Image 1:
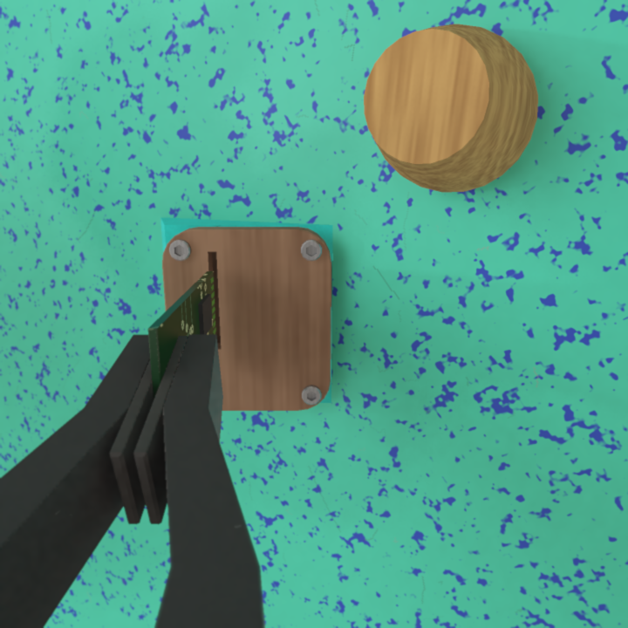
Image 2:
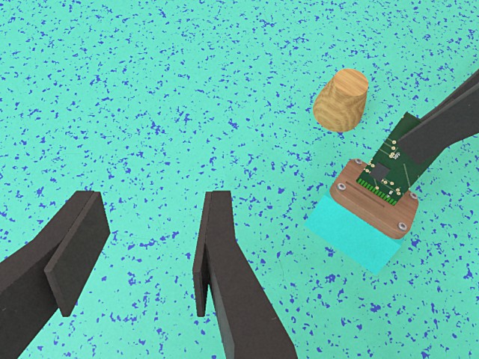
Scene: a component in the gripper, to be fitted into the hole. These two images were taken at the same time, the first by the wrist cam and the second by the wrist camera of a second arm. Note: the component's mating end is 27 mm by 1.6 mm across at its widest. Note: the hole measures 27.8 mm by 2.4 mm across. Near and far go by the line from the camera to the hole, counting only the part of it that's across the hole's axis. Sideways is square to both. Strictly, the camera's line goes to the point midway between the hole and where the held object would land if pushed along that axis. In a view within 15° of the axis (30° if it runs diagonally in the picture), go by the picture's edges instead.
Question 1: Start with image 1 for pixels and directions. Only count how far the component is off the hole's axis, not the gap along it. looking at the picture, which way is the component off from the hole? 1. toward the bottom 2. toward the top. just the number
1
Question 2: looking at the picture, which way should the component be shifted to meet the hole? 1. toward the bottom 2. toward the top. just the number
2
